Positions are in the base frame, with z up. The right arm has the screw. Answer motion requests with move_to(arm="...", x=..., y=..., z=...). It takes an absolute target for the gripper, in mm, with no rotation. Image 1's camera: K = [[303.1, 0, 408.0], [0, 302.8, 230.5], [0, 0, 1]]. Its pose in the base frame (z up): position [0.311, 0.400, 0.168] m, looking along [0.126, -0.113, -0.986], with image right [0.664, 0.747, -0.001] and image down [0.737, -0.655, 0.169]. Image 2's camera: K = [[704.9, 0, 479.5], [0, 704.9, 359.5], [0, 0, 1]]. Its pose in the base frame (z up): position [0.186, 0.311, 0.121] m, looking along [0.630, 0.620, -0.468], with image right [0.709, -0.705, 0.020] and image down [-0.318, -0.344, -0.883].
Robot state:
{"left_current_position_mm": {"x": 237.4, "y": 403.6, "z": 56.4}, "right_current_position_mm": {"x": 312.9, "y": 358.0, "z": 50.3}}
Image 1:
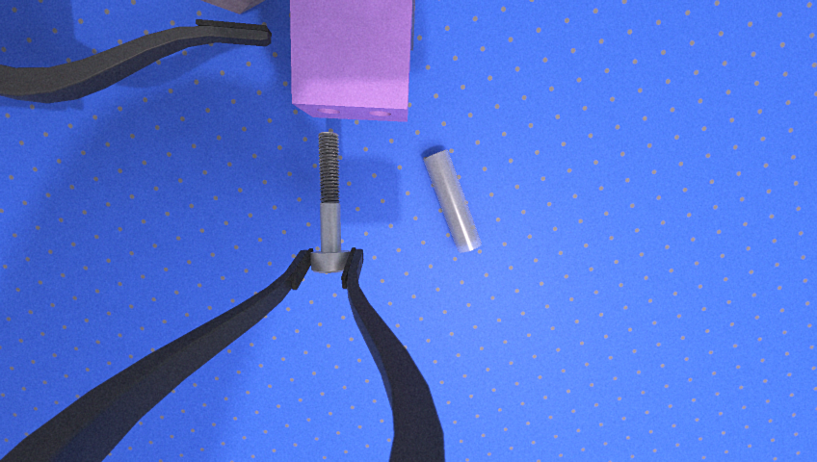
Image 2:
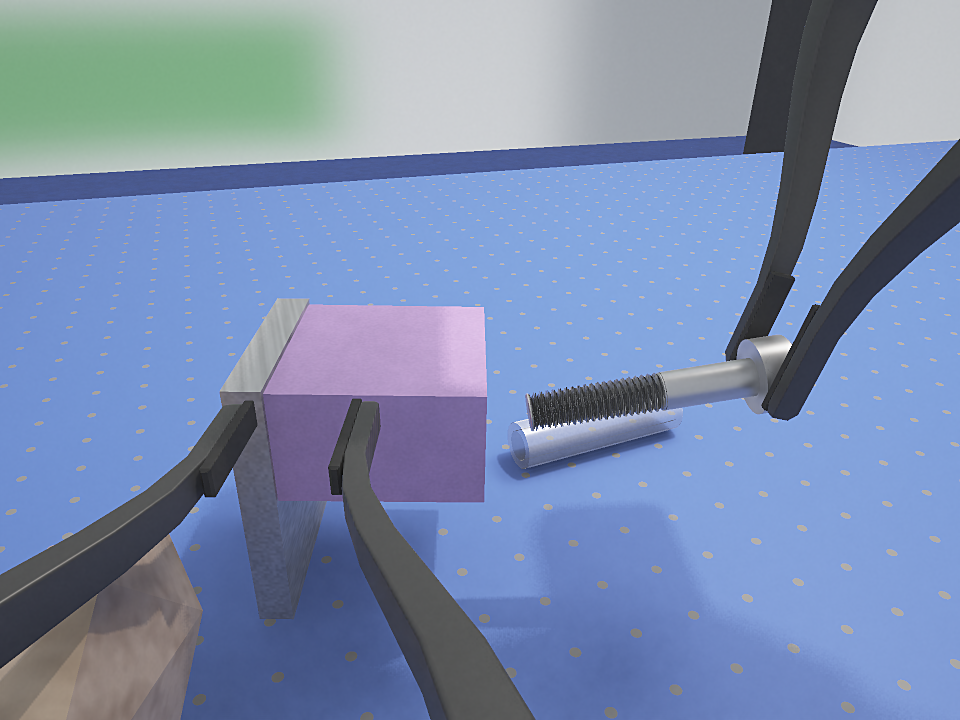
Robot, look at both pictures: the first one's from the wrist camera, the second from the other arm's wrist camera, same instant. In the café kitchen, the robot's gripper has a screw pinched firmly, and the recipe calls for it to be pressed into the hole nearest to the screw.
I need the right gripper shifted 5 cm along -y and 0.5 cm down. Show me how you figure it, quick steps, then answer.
Now at {"x": 312.9, "y": 358.0, "z": 50.3}
Move by {"x": 0.0, "y": -50.0, "z": -5.0}
x: 312.9 + 0.0 = 312.9
y: 358.0 - 50.0 = 308.0
z: 50.3 - 5.0 = 45.3
Final answer: move_to(arm="right", x=312.9, y=308.0, z=45.3)
